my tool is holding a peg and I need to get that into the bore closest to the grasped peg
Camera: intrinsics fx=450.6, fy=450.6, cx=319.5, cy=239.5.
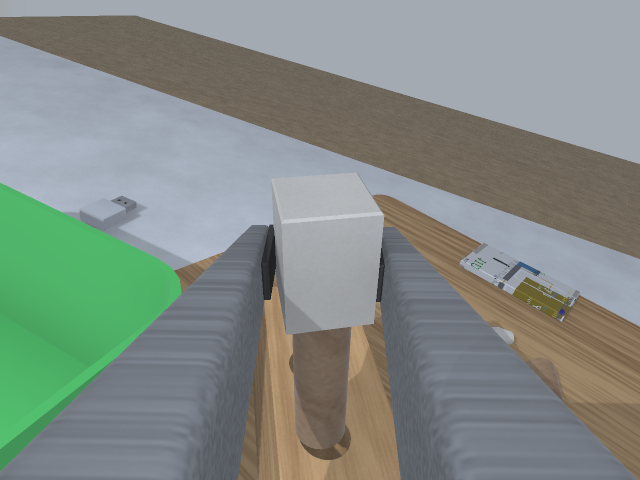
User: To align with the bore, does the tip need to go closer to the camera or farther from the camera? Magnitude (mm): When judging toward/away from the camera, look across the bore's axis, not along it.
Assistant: Farther, 0.8 mm
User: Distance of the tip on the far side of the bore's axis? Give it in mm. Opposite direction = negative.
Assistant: -0.8
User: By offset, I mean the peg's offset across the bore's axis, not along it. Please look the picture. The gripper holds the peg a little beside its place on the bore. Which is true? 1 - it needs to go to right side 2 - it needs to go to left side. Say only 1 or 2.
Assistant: 1
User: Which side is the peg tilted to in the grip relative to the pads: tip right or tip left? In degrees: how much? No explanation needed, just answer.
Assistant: 0°
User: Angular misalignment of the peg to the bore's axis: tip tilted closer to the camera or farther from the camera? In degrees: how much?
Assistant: Farther, 3°
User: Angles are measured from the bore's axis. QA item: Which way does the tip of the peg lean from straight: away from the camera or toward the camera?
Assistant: The tip leans 3° away from the camera.
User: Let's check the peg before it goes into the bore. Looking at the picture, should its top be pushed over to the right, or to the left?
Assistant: Right
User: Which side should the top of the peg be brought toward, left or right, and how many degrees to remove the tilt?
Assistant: Right, 10°
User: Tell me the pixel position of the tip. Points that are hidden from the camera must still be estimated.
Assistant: (320, 430)
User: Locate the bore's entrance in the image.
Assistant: (324, 434)
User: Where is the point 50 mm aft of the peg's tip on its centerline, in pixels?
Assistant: (322, 290)
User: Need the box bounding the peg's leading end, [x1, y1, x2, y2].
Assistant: [302, 415, 337, 446]
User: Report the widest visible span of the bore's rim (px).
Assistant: 54 px
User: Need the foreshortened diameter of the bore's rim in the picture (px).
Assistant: 46 px
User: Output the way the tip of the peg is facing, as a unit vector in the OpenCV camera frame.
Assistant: [-0.01, 0.85, 0.53]
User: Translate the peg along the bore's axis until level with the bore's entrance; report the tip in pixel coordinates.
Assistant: (318, 435)
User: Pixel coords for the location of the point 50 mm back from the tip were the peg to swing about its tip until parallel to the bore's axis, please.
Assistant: (360, 293)
